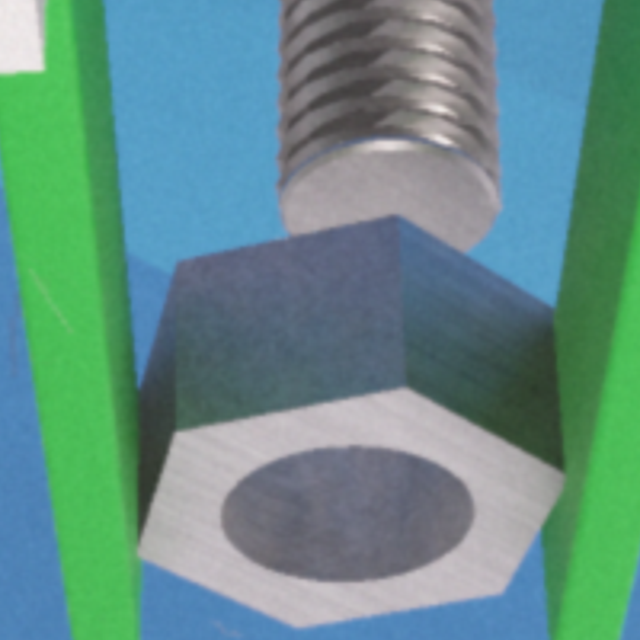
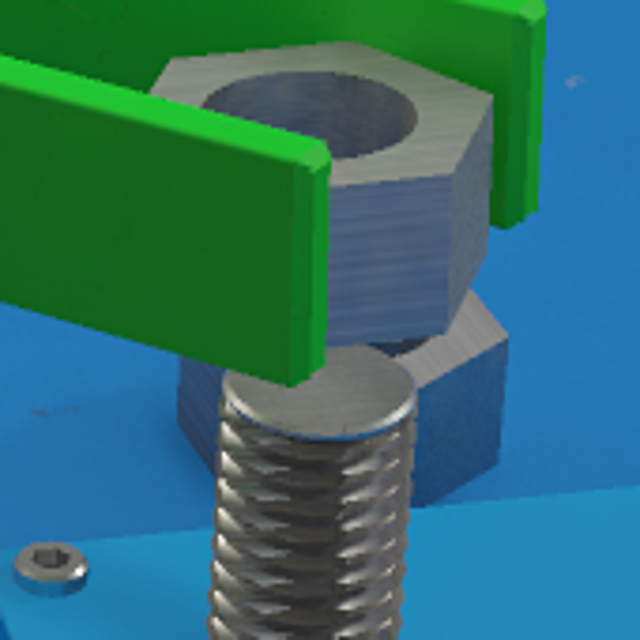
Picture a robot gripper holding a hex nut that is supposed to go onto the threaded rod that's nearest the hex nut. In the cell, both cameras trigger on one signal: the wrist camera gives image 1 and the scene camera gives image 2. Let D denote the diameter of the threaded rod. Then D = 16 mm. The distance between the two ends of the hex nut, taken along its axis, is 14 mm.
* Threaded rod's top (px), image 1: (388, 214)
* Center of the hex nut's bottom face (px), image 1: (342, 347)
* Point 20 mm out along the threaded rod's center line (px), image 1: (391, 462)
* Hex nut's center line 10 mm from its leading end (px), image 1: (346, 471)
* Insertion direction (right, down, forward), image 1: [0.01, -0.91, 0.41]
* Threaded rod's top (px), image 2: (320, 381)
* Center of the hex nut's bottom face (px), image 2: (305, 274)
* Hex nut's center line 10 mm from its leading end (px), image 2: (307, 157)
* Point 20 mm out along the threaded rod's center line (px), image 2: (335, 157)
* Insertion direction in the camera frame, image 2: [-0.01, 0.87, 0.50]
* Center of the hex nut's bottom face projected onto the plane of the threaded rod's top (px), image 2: (297, 398)
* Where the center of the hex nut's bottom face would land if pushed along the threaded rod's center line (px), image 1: (341, 213)
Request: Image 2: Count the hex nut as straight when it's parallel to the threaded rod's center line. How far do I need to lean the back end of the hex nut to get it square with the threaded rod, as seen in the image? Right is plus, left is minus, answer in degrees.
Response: 2°
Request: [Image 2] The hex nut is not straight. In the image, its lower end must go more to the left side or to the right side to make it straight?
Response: left
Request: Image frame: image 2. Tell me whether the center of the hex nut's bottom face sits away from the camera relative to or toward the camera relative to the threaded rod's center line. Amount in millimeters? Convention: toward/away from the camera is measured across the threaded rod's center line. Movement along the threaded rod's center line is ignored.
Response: Toward, 2.8 mm
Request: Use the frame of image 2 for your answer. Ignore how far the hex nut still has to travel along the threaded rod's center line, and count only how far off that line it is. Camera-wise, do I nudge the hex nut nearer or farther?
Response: farther
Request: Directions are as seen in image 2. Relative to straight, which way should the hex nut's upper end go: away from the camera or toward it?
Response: Its upper end should go toward the camera.
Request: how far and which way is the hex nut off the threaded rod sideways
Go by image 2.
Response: 1.7 mm left
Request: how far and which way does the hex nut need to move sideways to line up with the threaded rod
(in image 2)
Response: 1.7 mm right
